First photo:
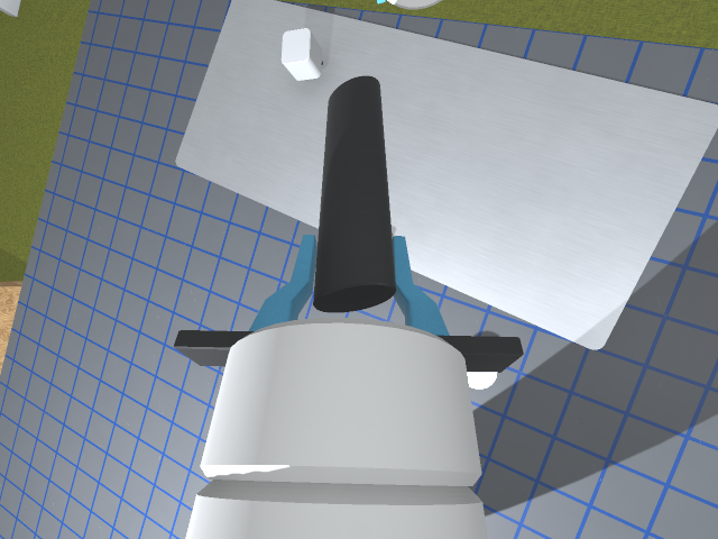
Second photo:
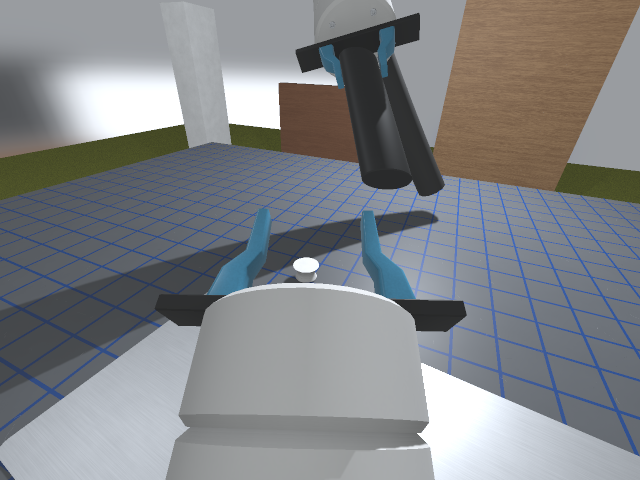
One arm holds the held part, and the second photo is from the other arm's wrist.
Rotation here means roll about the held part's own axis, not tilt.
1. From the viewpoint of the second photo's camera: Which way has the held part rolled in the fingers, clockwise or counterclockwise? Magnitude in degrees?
clockwise, 29°

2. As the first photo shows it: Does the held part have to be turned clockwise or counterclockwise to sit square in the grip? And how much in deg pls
clockwise, 29°

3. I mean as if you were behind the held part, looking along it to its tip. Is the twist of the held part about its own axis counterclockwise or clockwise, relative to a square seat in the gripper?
counterclockwise

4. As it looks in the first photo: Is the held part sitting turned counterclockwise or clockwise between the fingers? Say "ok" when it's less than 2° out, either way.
counterclockwise
